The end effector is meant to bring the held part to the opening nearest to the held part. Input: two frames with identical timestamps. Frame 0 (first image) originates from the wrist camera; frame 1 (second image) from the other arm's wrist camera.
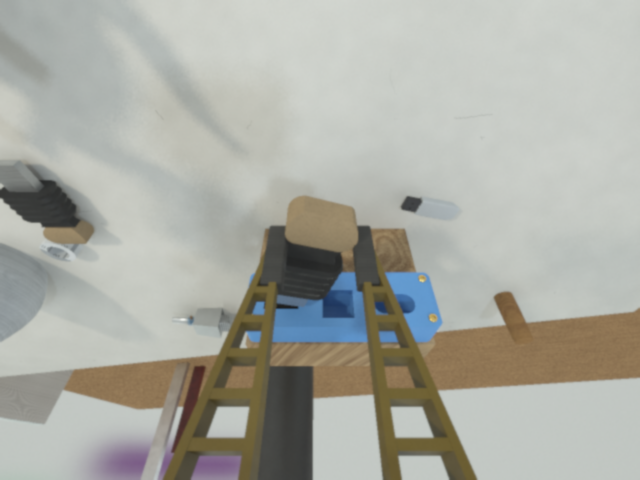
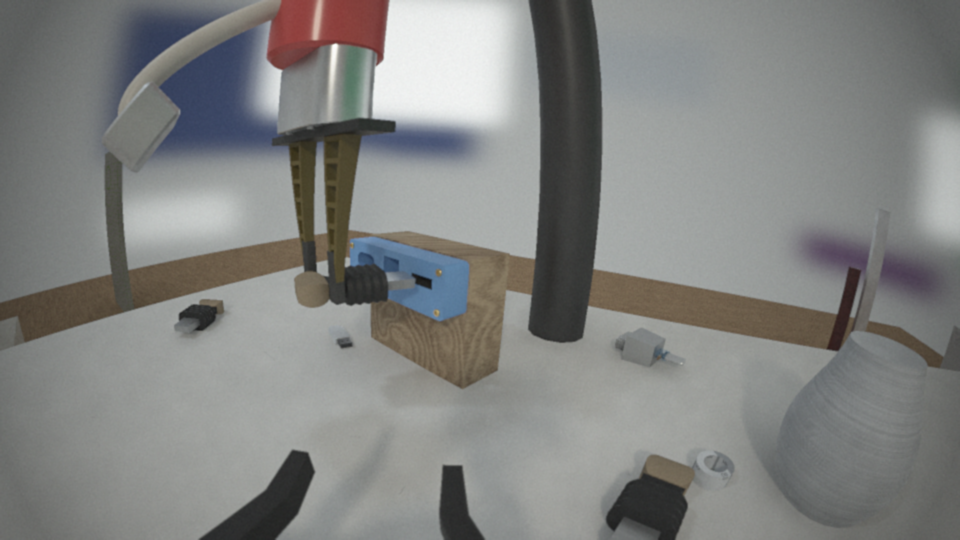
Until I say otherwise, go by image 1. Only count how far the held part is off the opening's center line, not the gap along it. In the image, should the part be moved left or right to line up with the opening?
Left
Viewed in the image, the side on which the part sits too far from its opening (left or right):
Right
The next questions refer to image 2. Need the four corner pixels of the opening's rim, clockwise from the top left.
(411, 272), (432, 279), (431, 290), (411, 282)
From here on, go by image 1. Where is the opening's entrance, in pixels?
(281, 303)
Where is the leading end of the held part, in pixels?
(287, 300)
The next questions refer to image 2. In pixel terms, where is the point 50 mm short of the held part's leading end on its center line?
(340, 285)
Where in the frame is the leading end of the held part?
(409, 279)
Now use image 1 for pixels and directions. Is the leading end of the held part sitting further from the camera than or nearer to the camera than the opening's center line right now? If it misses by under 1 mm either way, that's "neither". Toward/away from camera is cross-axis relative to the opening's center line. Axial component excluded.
Nearer
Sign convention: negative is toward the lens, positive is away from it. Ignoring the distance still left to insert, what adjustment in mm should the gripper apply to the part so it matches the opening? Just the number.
2.5
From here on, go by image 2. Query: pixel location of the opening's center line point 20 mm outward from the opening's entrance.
(399, 285)
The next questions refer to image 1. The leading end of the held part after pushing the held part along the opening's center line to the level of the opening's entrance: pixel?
(288, 305)
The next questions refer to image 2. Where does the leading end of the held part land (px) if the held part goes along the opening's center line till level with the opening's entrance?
(417, 277)
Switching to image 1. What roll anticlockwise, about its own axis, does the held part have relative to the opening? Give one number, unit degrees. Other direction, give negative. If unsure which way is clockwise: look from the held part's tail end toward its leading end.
0
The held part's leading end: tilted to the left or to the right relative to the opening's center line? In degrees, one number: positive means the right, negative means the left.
-17
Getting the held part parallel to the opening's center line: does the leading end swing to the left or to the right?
Right
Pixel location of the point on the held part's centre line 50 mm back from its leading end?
(309, 251)
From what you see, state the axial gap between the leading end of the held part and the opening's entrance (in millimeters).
6.9 mm
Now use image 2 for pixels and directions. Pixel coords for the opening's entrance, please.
(421, 281)
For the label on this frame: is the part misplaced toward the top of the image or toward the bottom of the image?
Top
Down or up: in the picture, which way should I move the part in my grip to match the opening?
down
